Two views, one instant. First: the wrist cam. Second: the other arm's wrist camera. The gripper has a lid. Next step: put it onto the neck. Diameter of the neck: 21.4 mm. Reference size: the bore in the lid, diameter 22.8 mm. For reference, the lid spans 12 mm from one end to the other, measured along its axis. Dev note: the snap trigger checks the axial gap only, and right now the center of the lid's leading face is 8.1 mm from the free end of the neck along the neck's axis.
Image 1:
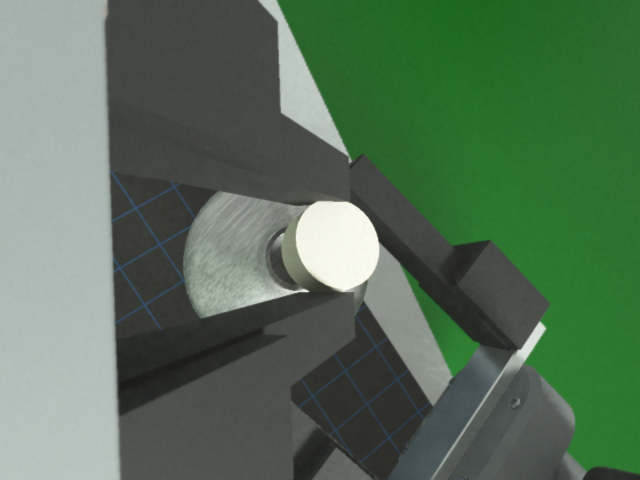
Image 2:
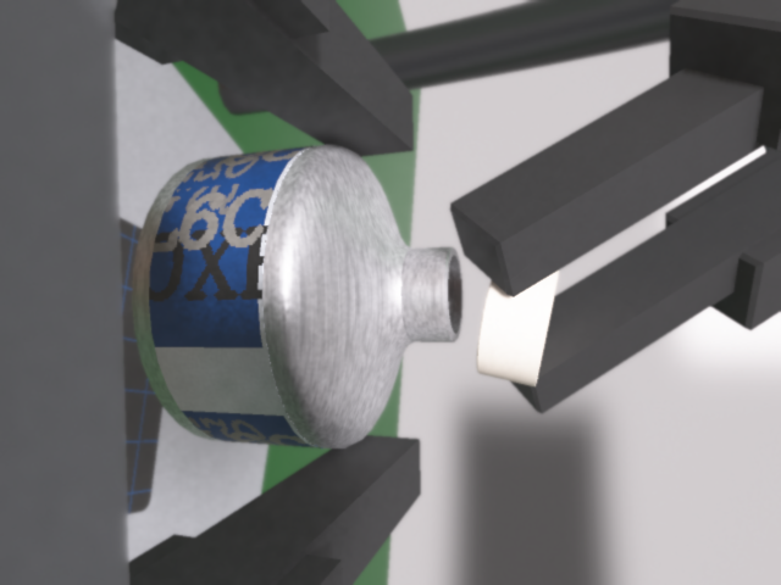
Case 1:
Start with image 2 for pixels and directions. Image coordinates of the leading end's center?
(490, 313)

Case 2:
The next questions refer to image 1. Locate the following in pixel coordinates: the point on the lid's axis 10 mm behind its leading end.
(336, 244)

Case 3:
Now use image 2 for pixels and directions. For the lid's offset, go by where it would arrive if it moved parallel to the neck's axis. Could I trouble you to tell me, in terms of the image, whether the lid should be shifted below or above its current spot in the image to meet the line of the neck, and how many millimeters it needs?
Above, 4 mm

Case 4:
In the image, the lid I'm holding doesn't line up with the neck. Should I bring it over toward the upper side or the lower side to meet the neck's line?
upper

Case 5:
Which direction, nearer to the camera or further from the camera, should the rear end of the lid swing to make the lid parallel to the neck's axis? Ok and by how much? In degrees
0 degrees

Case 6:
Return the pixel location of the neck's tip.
(455, 294)

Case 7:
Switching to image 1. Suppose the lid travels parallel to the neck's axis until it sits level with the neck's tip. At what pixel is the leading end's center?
(314, 255)

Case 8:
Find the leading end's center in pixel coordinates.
(321, 252)

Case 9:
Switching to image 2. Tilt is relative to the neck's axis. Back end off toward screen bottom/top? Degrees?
Toward screen bottom, 12°

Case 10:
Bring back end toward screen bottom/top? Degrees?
Toward screen top, 12°

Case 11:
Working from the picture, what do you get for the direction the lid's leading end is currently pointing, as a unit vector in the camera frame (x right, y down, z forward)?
[-0.94, -0.19, 0.30]

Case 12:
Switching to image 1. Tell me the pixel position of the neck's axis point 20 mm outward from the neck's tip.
(314, 250)

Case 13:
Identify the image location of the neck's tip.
(297, 257)

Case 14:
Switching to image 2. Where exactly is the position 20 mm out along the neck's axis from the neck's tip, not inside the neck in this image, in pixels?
(549, 292)

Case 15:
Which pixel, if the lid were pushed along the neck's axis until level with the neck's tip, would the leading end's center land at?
(452, 314)

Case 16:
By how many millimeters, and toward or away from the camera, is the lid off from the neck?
4 mm toward the camera.
